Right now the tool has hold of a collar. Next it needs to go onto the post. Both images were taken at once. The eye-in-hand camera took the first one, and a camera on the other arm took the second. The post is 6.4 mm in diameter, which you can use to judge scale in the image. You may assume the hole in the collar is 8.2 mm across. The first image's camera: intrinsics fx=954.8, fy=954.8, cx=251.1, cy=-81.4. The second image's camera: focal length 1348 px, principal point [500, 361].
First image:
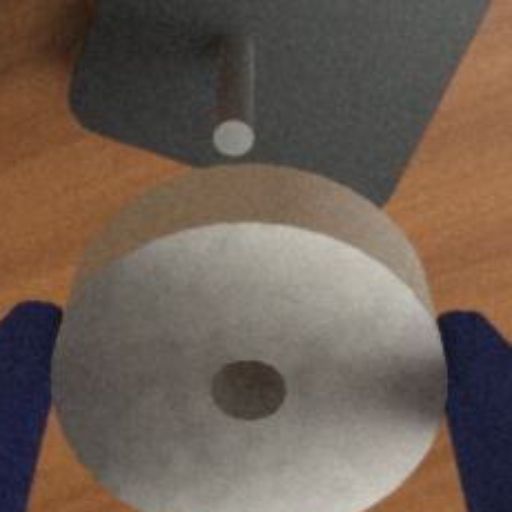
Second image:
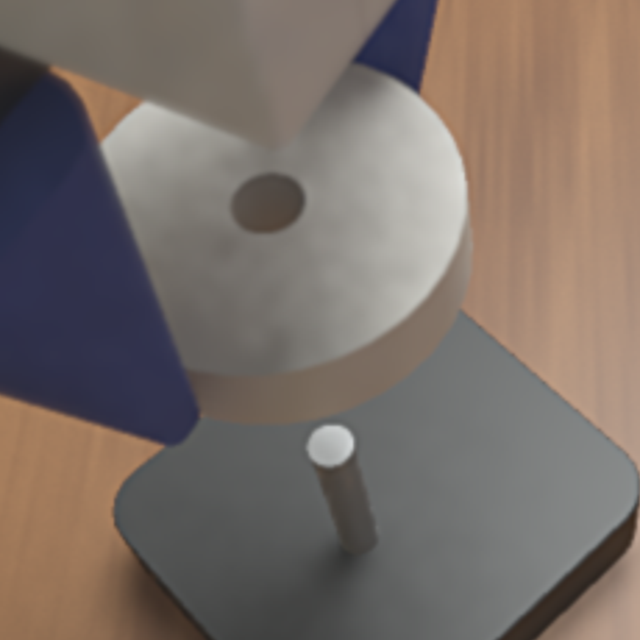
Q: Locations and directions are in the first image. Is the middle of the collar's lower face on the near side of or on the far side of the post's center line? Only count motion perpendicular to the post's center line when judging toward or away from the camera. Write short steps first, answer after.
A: The first image: leading end at [249, 318], post at [233, 138]
The second image: leading end at [286, 260], post at [330, 445]
Let g be the gap along the axis, d the offset away from the first image's camera, and s the offset to the right in the first image
s ≈ 2.9 mm
In the first image it looks 20.8 mm out along the axis: 0.53 g + 0.85 d - 0.01 s = 20.8
In the second image it looks 21.7 mm out along the axis: 0.48 g - 0.63 d + 0.62 s = 21.7
Solving: g = 40.5 mm, d = -0.7 mm
Answer: Near side
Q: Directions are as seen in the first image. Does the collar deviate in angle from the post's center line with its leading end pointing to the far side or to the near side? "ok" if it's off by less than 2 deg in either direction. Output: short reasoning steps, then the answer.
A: If it were straight, the collar would be seen about 41° from end-on
It's seen about 41° from end-on
Its back end leans 41 - 41 = 0°
Answer: ok
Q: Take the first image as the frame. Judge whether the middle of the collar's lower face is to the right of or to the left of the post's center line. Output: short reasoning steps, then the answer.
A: Leading end at [249, 318], post at [233, 138]
Gap along the axis ≈ 40.7 mm
Pushed straight on, it lands at [251, 134]
Its miss has a component of 18.1 px right
Scale that way ≈ 6.28 px/mm
Offset = 18.1 / 6.28 = 2.9 mm
Answer: Right
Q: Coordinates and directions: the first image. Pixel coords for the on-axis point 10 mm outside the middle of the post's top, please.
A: [231, 174]
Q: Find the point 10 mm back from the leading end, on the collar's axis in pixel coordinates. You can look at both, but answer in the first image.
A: [248, 384]
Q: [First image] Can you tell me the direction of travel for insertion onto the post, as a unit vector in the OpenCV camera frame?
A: [0.01, -0.32, 0.95]
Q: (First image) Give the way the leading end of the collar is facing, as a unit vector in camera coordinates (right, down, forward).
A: [0.01, -0.32, 0.95]
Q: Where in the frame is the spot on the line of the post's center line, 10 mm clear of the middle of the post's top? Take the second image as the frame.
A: [319, 411]
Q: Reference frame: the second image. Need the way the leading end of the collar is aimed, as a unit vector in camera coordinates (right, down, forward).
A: [0.04, 0.50, 0.86]
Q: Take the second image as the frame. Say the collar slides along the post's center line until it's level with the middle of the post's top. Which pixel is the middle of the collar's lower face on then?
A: [336, 426]
